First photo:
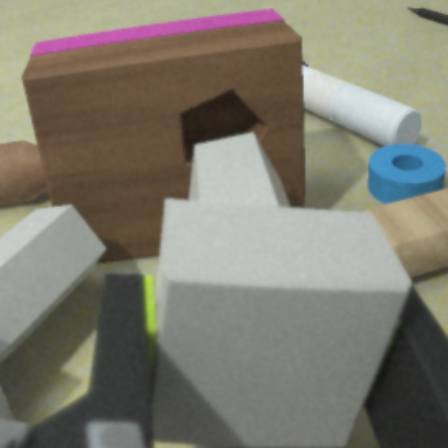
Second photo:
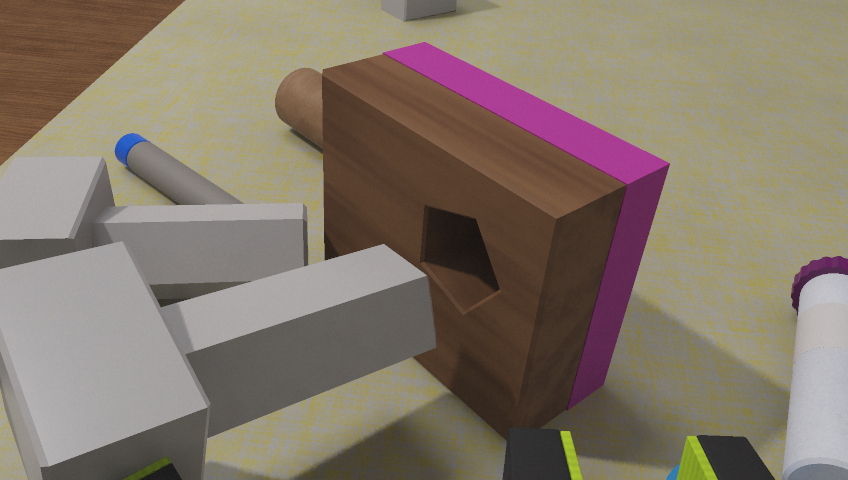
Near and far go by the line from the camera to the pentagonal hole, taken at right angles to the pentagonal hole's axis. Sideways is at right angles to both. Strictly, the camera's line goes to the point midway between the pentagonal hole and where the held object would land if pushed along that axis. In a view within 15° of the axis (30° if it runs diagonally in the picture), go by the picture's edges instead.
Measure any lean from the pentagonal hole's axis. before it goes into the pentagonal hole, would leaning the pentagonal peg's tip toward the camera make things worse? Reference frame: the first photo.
no
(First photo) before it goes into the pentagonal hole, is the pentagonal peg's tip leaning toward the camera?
no
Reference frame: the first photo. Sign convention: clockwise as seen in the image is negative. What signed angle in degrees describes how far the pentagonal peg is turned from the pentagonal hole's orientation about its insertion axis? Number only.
-12
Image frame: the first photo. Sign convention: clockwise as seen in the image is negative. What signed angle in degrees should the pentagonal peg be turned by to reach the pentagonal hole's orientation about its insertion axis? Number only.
12
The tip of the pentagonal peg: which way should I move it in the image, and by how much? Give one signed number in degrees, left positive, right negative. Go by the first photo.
3°
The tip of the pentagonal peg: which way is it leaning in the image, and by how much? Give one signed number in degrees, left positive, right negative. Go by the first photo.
-3°
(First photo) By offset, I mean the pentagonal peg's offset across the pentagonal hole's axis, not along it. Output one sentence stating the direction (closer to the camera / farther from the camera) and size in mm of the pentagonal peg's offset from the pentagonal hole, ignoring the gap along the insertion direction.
The pentagonal peg is 5.5 mm farther from the camera.
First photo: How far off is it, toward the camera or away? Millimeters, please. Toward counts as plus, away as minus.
-5.5 mm
